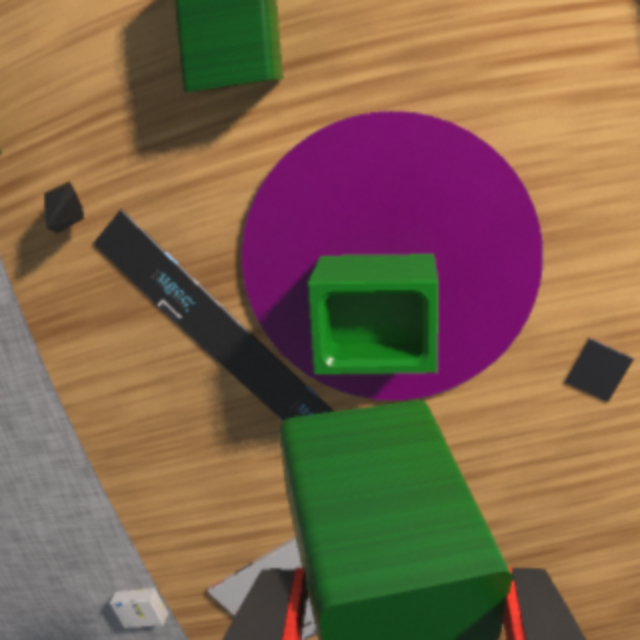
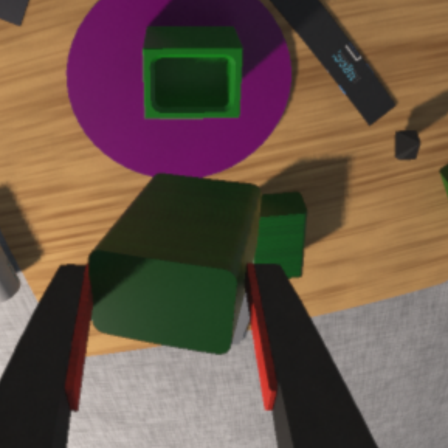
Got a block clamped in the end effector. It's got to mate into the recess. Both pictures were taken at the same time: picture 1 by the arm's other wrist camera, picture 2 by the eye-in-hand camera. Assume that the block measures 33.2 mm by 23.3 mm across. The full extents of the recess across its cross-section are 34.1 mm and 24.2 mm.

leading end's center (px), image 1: x=356, y=450
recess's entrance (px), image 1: x=374, y=329
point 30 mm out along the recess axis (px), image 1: x=370, y=363
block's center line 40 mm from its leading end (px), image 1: x=403, y=589
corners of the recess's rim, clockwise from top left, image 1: x=323, y=297, x=423, y=295, x=423, y=360, x=326, y=362
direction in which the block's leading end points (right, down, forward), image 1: [-0.30, -0.60, 0.74]
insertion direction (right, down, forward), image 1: [-0.05, -0.47, 0.88]
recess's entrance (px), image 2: x=192, y=84
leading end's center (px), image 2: x=204, y=213
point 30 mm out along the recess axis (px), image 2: x=195, y=111
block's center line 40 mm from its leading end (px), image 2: x=170, y=283
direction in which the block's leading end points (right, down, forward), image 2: [0.21, -0.30, 0.93]
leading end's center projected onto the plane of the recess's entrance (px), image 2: x=193, y=96
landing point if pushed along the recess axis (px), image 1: x=373, y=313

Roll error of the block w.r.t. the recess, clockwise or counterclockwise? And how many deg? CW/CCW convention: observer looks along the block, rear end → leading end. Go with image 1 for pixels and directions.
clockwise, 1°

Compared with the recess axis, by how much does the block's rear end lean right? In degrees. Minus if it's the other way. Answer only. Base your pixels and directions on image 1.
+16

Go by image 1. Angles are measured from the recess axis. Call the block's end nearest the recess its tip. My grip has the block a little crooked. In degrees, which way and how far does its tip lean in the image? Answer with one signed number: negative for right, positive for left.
16°

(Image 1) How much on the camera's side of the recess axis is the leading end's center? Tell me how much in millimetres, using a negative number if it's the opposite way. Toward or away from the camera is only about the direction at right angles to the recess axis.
+5.9

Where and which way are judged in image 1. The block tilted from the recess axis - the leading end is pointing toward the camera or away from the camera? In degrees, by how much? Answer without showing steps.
toward, 8°

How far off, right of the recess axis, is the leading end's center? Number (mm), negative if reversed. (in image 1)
-1.0
